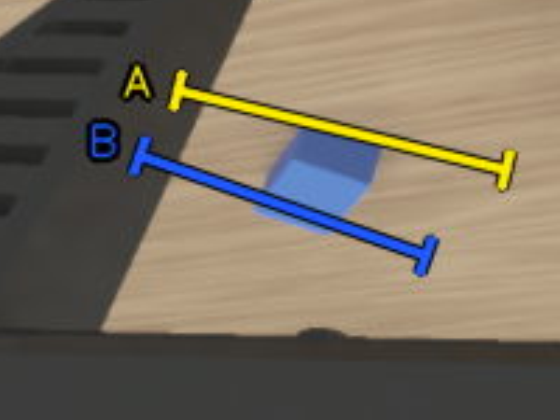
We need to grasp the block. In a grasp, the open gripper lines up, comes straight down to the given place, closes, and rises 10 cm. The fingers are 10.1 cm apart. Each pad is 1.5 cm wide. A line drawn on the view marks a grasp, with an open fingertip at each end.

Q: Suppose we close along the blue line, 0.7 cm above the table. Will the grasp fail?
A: No.
